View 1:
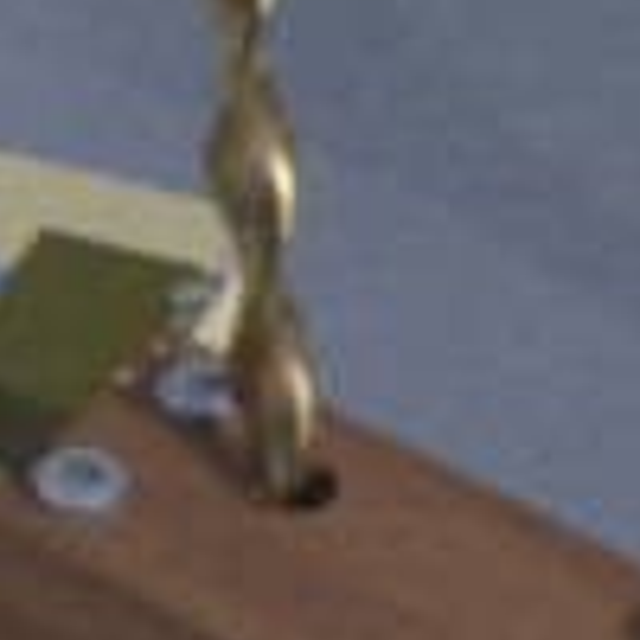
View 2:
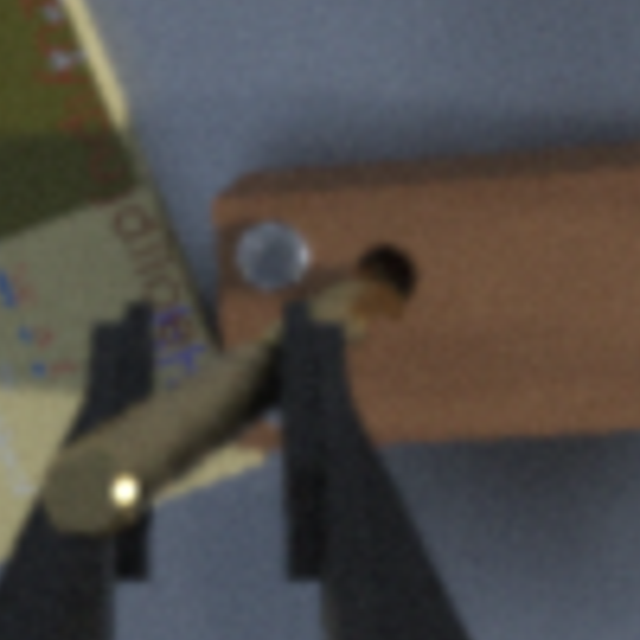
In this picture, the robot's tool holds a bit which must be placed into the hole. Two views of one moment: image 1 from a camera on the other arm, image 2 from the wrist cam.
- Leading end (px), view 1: (279, 488)
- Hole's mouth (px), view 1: (293, 484)
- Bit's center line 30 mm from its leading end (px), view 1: (239, 58)
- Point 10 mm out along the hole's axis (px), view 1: (300, 359)
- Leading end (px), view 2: (384, 292)
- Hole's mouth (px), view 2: (384, 276)
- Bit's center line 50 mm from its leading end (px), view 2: (222, 401)
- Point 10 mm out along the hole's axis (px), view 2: (376, 294)
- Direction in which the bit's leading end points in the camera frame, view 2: [0.30, -0.19, 0.94]
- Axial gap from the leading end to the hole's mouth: 0 mm
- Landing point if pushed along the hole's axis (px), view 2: (384, 292)
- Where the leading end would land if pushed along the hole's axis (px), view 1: (278, 493)

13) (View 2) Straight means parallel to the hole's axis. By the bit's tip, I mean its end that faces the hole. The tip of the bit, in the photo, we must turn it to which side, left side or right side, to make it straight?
left

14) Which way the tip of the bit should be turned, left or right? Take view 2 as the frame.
It should be turned to the left.

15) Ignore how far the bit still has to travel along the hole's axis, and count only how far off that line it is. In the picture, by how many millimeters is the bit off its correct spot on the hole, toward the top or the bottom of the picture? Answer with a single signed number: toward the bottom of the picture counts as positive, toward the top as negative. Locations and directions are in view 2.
+1 mm

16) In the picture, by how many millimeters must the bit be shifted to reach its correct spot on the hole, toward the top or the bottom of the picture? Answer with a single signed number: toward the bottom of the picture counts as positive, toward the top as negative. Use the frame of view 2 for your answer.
-1 mm
